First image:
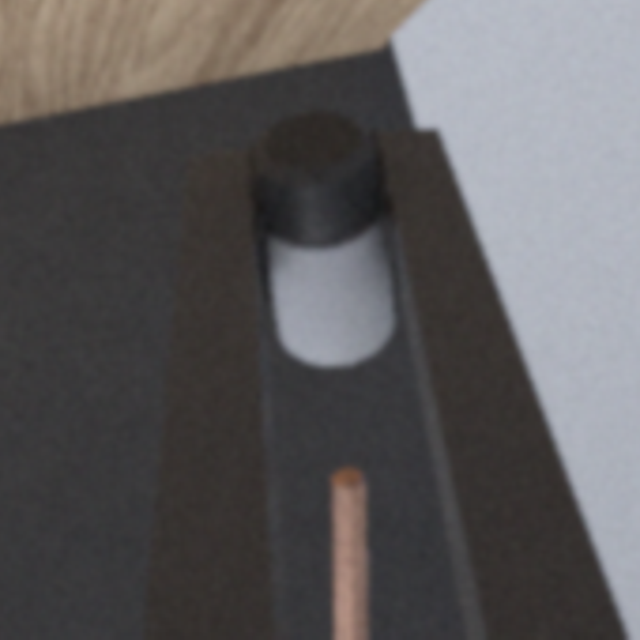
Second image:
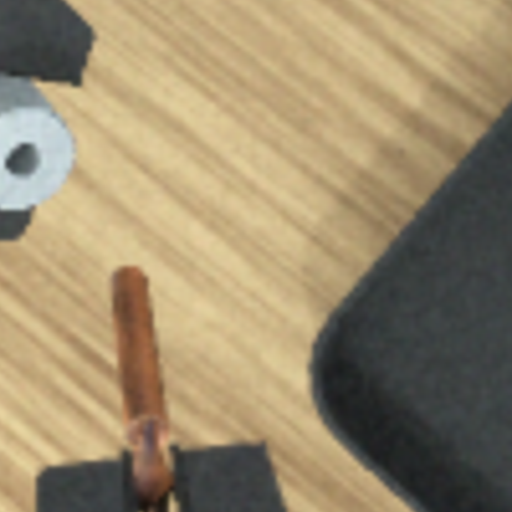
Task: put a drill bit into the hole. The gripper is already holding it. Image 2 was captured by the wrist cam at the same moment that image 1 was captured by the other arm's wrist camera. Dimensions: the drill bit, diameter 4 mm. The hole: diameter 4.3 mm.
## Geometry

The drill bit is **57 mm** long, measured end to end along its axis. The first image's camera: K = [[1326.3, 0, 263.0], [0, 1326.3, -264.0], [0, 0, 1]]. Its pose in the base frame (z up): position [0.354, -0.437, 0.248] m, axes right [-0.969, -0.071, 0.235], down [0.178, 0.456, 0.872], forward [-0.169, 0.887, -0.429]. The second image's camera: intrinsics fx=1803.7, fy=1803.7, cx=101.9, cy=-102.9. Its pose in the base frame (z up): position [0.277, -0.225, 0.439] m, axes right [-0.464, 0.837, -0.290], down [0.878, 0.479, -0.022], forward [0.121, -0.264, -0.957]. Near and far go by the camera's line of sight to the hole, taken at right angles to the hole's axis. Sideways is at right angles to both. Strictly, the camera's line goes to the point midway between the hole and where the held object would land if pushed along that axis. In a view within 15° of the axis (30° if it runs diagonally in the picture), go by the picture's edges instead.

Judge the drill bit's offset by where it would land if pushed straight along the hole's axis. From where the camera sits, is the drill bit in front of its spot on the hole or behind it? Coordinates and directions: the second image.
behind
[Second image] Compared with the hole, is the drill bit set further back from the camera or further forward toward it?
Further back
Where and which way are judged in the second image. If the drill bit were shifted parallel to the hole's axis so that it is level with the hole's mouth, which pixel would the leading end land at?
[47, 172]
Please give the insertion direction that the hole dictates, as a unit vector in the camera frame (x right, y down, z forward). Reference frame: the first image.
[-0.12, -0.95, -0.29]
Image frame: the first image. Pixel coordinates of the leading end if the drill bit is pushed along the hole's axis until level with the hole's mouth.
[325, 305]
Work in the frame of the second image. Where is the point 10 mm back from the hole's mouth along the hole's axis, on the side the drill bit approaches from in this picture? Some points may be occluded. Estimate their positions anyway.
[52, 200]
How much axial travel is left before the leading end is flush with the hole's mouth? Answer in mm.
25.1 mm
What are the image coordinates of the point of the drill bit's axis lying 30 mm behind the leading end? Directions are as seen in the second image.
[151, 466]
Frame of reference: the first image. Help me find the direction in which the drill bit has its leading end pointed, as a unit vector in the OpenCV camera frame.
[-0.02, -1.00, 0.00]
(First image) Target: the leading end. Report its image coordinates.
[348, 476]
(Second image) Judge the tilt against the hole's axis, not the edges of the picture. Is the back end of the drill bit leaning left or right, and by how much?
Left, 15°
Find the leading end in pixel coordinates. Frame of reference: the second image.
[128, 280]
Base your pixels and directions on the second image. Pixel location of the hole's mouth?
[23, 160]
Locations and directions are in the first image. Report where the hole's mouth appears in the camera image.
[336, 325]
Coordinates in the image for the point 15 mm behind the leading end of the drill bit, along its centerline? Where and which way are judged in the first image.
[350, 599]
